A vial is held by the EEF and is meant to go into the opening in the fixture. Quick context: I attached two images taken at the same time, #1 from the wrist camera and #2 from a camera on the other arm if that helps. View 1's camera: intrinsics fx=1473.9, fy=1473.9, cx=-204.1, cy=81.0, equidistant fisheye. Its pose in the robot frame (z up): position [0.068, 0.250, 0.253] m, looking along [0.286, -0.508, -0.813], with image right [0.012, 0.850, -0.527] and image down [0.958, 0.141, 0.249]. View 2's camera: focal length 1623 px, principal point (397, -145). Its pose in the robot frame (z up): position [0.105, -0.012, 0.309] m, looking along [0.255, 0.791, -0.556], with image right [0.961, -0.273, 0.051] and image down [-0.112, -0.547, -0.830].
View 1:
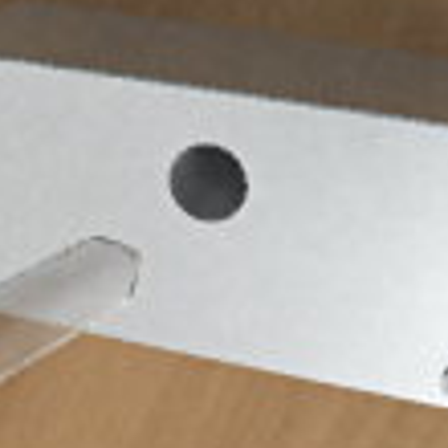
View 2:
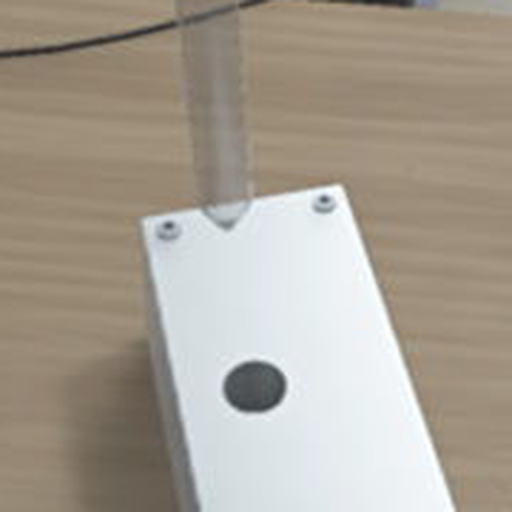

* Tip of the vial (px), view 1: (133, 256)
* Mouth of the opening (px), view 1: (207, 183)
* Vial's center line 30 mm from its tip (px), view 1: (13, 323)
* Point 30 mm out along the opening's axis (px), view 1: (146, 249)
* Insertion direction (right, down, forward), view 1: [0.53, -0.25, 0.81]
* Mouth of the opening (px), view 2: (255, 386)
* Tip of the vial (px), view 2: (227, 226)
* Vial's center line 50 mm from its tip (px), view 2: (211, 49)
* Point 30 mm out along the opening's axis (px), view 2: (255, 284)
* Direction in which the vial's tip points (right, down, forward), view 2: [-0.02, 0.74, 0.68]
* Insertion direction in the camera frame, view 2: [-0.05, 0.83, 0.56]
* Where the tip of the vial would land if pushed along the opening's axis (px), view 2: (228, 381)
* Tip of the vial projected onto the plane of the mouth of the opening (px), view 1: (225, 157)
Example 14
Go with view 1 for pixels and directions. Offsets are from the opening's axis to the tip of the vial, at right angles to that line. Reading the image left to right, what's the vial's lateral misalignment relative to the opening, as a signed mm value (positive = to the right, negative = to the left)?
+2 mm
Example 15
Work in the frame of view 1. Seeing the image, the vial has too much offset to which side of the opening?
The right
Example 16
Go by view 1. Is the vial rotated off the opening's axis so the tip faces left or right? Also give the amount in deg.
Right, 8 degrees
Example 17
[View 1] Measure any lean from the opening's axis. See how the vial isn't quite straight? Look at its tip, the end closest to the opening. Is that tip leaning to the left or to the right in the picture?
Right
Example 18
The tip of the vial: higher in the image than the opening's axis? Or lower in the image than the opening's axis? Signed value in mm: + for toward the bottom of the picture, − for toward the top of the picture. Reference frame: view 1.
-5
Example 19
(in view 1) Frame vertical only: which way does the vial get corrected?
Toward the bottom
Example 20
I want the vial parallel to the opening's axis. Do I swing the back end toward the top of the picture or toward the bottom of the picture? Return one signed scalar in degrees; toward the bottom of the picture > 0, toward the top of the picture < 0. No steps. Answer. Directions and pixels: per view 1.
+4
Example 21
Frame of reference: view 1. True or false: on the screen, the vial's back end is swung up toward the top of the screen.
True
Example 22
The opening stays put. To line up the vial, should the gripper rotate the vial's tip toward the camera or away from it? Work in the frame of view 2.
Rotate the tip 9° toward the camera.
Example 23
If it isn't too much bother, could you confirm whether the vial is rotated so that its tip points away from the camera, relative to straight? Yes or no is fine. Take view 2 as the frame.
Yes
